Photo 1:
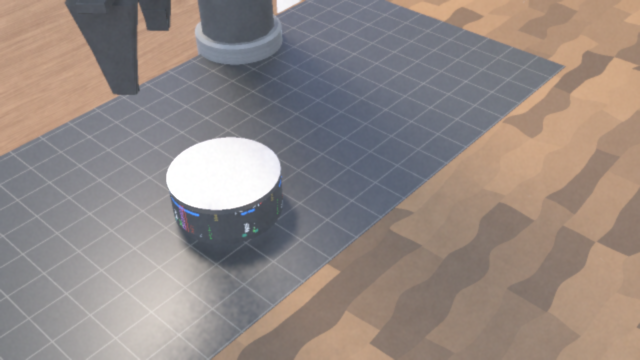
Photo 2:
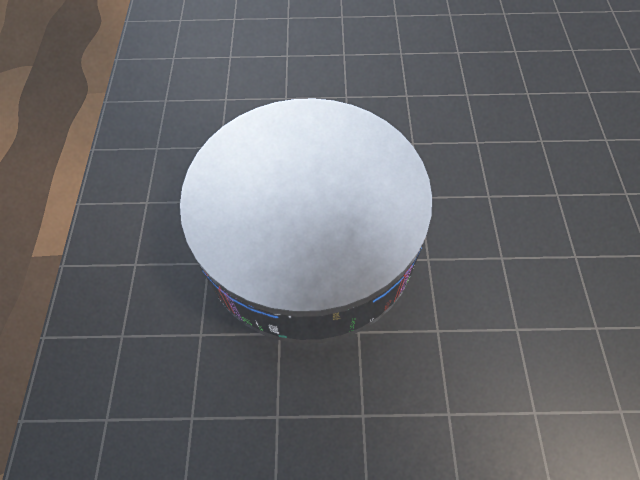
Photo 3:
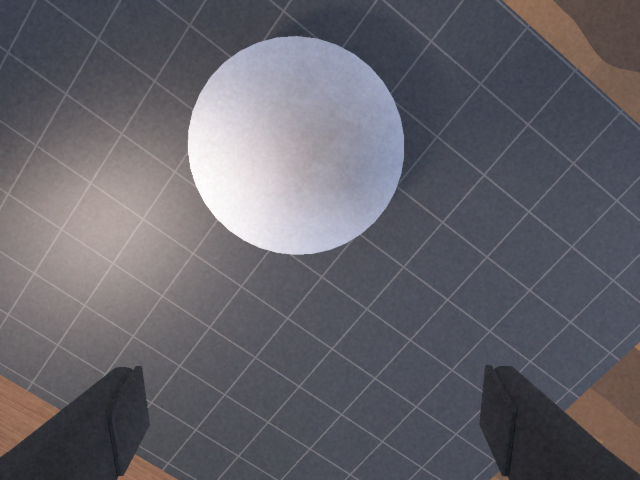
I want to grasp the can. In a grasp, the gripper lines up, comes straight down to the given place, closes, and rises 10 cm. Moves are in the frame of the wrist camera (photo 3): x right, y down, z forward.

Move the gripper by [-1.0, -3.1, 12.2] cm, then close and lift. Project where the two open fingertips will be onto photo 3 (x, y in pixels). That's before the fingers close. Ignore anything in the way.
[215, 248] and [376, 247]

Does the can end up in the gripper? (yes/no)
no

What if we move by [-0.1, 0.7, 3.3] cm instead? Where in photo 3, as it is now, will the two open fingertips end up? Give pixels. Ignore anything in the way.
[183, 385] and [442, 385]

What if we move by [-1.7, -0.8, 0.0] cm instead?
[71, 360] and [405, 359]

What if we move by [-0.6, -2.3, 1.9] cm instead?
[146, 285] and [433, 284]

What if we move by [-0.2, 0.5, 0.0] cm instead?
[137, 416] and [472, 416]

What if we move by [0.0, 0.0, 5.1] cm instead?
[201, 347] and [430, 346]

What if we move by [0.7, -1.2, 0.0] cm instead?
[176, 343] and [511, 342]

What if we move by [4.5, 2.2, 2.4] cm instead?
[342, 448] and [621, 448]
